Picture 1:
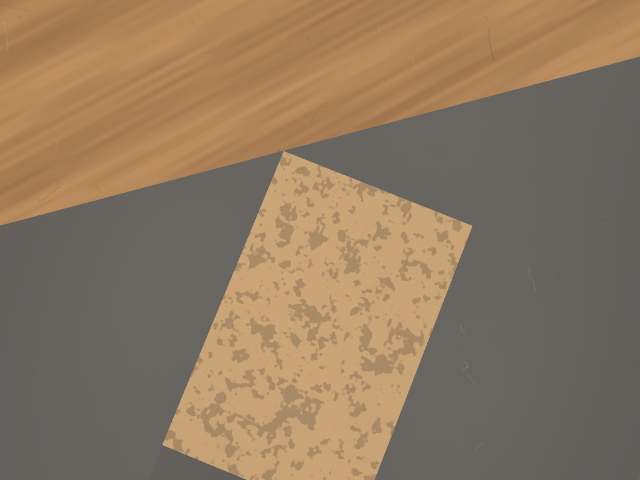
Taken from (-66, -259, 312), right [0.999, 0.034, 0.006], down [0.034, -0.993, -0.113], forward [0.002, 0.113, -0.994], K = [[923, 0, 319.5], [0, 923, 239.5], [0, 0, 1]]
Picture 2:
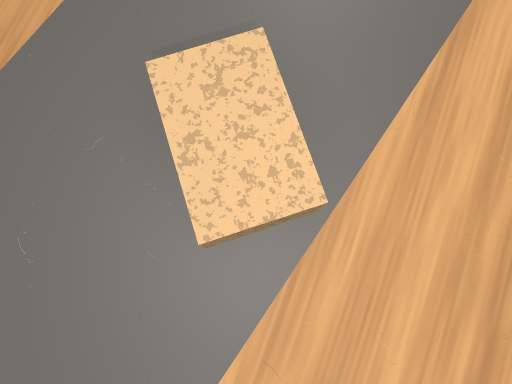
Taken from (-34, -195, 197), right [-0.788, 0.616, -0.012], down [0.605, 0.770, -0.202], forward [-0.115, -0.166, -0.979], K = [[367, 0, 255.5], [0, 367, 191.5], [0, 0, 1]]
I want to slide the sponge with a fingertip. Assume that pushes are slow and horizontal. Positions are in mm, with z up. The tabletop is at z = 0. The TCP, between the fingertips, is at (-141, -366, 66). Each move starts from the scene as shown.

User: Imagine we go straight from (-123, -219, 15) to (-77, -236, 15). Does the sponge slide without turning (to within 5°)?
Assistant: No.

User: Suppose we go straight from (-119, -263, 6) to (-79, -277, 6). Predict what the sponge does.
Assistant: It slides, and turns counterclockwise by about 25° (seen from above).

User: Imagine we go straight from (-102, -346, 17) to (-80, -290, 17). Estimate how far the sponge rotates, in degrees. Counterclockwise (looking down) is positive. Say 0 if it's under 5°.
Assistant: 0

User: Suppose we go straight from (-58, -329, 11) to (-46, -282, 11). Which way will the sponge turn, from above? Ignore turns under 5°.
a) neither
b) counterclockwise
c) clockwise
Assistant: b

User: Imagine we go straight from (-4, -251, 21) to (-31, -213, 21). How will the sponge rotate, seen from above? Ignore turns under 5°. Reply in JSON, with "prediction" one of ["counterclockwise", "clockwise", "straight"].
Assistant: {"prediction": "counterclockwise"}

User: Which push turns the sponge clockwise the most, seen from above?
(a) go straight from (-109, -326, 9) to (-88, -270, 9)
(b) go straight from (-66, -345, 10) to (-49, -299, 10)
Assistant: (a)

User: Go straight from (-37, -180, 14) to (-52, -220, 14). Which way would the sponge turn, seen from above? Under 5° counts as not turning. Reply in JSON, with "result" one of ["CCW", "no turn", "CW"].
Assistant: {"result": "no turn"}

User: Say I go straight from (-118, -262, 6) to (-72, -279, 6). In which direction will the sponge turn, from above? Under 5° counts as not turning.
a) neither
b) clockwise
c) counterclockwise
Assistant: c
